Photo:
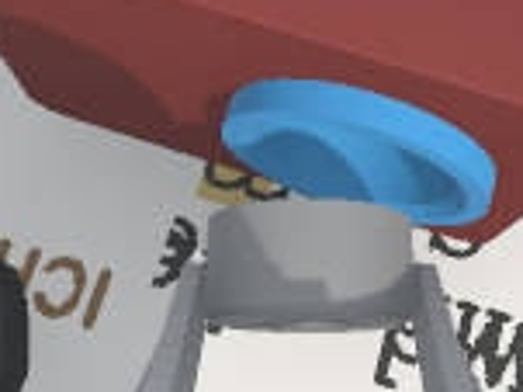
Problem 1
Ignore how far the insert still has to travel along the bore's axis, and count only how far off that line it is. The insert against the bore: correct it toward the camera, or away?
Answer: toward the camera
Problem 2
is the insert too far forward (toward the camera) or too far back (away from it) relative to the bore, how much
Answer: too far back, 4.8 mm
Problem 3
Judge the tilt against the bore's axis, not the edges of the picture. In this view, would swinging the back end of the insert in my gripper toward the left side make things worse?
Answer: No
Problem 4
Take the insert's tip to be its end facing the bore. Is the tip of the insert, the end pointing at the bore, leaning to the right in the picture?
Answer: No
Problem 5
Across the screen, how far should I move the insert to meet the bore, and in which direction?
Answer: 4.3 mm to the right
